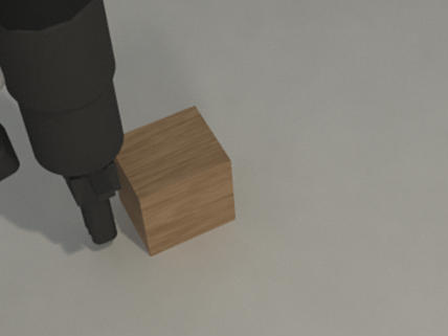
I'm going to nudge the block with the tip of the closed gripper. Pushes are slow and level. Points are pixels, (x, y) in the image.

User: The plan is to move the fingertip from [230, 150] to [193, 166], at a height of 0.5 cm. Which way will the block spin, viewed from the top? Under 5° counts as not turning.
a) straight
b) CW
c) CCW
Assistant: c
